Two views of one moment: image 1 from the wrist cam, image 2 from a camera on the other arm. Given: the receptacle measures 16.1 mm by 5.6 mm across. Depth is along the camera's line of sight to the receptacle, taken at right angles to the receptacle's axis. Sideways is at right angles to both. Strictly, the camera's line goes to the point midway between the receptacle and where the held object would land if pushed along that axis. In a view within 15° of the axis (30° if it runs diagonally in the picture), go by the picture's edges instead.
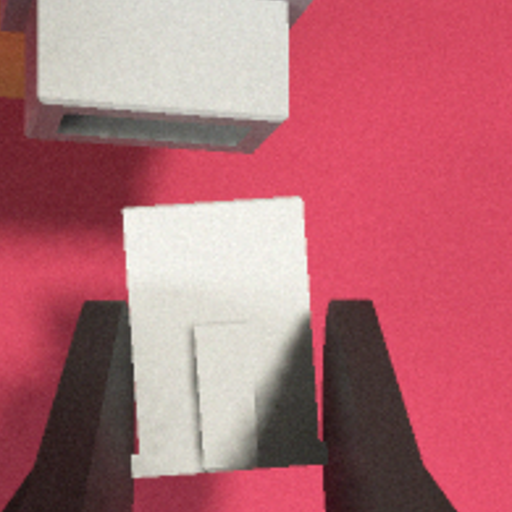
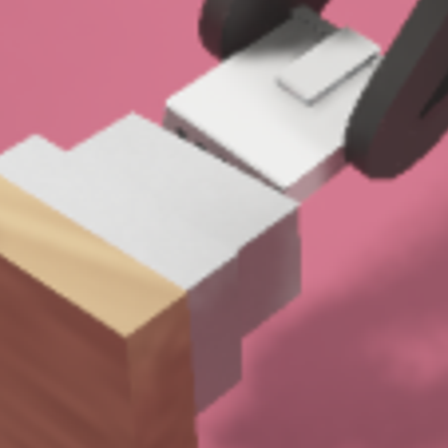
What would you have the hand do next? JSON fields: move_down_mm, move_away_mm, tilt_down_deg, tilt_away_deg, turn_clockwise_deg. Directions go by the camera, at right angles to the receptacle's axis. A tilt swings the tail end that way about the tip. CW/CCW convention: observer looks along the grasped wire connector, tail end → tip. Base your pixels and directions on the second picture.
{"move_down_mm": 2.9, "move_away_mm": -5.1, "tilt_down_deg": 2, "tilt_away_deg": -4, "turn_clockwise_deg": 13}

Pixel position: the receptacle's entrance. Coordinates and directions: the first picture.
[153, 130]

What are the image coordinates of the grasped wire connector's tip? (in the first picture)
[212, 206]

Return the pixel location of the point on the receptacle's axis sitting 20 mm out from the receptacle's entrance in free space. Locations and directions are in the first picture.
[154, 360]

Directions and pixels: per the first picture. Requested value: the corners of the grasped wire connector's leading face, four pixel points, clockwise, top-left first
[122, 207], [302, 195], [297, 206], [125, 218]

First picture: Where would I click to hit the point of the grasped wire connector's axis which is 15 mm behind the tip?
[224, 376]

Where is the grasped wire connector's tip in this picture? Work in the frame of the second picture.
[219, 162]

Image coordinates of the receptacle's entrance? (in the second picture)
[218, 199]

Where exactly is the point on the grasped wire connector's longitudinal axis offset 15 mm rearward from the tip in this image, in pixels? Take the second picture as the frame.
[311, 96]

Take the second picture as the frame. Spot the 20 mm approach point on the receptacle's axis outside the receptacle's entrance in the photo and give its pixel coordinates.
[355, 105]

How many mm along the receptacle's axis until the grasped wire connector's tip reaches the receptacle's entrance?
5.9 mm

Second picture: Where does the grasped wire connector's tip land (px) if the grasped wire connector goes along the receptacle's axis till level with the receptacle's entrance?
[176, 190]

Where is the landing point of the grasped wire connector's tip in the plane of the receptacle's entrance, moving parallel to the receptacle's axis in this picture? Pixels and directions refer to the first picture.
[211, 141]

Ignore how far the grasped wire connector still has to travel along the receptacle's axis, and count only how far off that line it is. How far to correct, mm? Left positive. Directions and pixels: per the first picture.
5.0 mm
